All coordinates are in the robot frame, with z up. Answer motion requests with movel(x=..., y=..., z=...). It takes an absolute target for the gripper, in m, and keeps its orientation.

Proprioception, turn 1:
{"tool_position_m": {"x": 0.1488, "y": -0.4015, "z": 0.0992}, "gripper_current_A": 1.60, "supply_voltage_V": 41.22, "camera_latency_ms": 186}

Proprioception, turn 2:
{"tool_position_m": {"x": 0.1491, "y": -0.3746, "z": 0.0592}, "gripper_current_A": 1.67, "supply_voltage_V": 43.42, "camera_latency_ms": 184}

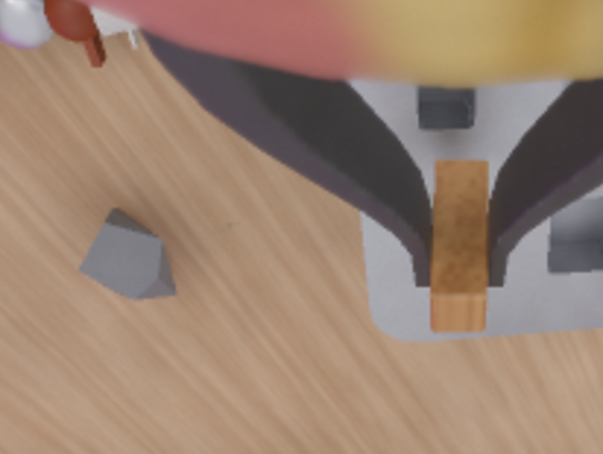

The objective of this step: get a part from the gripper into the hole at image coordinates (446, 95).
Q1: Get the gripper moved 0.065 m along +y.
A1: movel(x=0.1491, y=-0.3096, z=0.0592)
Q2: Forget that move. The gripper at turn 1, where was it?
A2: {"x": 0.1488, "y": -0.4015, "z": 0.0992}
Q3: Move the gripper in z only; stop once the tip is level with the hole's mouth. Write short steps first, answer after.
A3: Now at {"x": 0.1491, "y": -0.3746, "z": 0.0592}
Move by {"x": 0.0000, "y": 0.0000, "z": -0.0109}
x: 0.1491 + 0.0000 = 0.1491
y: -0.3746 + 0.0000 = -0.3746
z: 0.0592 - 0.0109 = 0.0483
Answer: movel(x=0.1491, y=-0.3746, z=0.0483)
